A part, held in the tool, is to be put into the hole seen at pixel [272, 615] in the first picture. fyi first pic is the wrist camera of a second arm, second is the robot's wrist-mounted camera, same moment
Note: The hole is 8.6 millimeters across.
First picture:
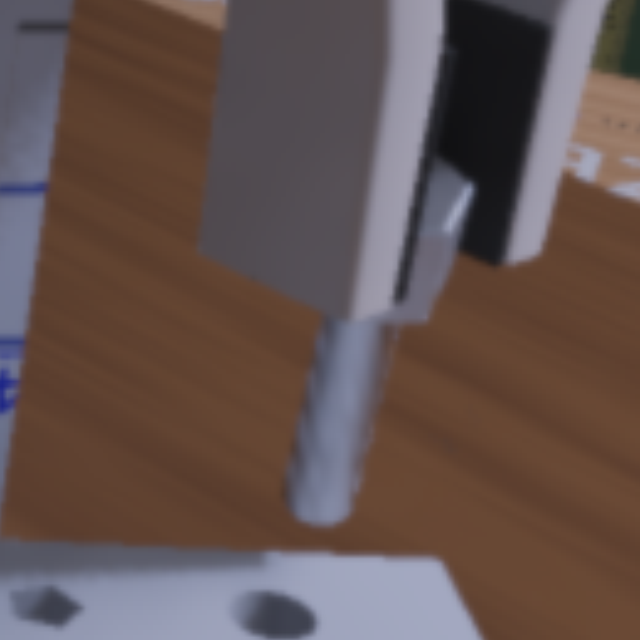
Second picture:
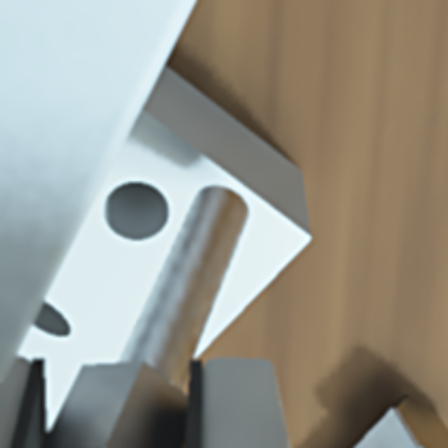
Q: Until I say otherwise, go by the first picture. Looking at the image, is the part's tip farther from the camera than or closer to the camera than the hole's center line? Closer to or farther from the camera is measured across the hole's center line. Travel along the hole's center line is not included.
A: Farther
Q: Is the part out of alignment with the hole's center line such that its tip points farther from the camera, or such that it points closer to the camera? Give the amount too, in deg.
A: Farther, 21°
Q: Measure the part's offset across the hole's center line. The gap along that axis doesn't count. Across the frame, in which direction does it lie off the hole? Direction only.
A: right
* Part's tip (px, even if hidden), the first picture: (316, 501)
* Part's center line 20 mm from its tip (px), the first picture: (351, 358)
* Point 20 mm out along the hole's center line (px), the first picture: (308, 424)
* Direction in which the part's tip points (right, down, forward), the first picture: [-0.13, 0.75, 0.65]
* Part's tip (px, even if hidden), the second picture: (223, 203)
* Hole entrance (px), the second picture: (136, 211)
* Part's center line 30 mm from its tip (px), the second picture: (139, 399)
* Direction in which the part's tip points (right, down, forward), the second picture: [0.29, -0.47, 0.84]
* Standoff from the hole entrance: 6.4 mm
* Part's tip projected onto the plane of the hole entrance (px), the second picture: (223, 179)
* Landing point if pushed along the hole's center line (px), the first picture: (305, 558)
